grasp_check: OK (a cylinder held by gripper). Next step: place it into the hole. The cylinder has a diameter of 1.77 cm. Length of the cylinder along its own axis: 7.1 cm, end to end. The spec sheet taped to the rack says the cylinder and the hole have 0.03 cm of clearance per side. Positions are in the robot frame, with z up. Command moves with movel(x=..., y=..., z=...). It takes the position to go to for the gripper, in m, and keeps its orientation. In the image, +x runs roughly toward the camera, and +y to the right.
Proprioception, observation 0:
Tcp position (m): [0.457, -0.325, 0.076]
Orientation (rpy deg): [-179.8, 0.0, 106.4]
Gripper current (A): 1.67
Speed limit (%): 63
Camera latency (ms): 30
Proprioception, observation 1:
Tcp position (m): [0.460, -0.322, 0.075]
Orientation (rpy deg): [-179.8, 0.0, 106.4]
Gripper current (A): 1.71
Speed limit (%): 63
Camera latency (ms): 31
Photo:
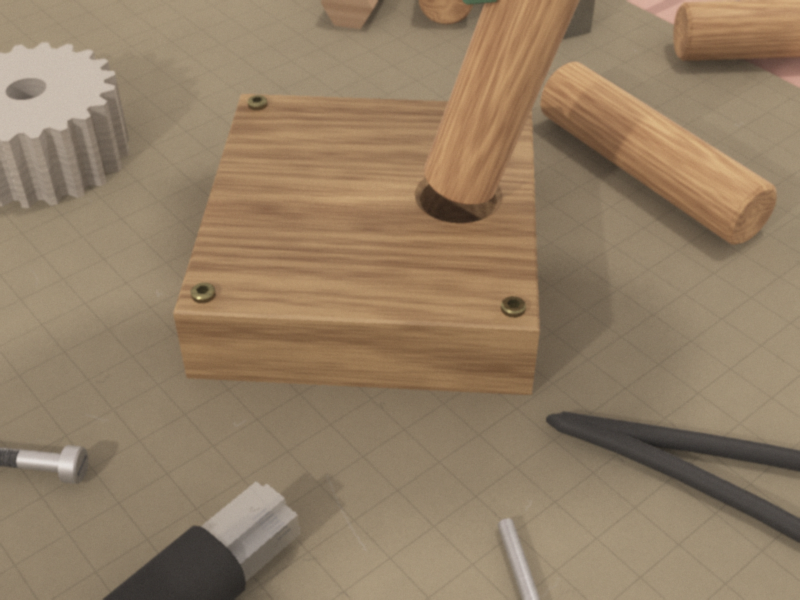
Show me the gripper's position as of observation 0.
[0.457, -0.325, 0.076]
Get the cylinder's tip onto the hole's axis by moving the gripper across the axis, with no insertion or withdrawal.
movel(x=0.460, y=-0.322, z=0.075)
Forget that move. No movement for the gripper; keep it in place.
movel(x=0.460, y=-0.322, z=0.075)
